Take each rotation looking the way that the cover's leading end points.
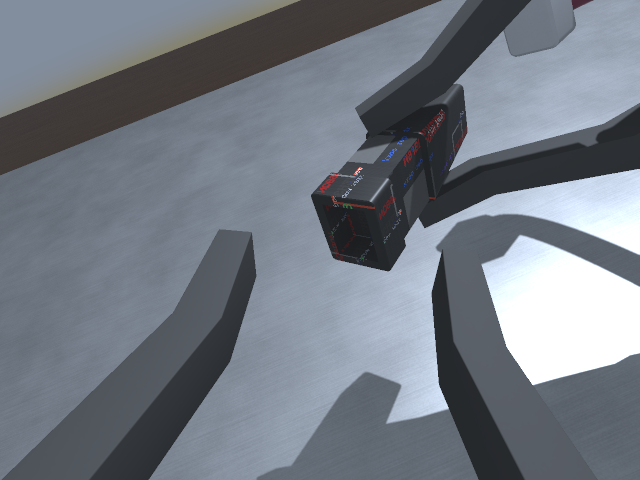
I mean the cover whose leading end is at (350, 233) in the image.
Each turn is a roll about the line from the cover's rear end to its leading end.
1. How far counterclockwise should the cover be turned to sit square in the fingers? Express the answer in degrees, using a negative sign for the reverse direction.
-20

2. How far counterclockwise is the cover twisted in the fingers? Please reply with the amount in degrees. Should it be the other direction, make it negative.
20
